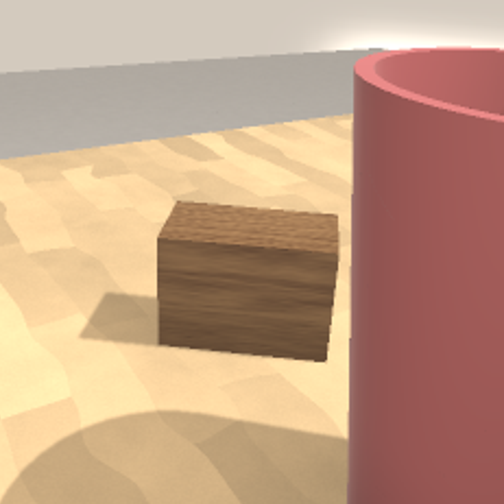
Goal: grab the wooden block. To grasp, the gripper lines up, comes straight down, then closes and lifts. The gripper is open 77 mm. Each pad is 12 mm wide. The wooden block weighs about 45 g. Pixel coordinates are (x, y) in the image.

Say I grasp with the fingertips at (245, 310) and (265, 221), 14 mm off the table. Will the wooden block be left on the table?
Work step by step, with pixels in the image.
Way in: a finger hits the wooden block at (267, 246).
Answer: Yes
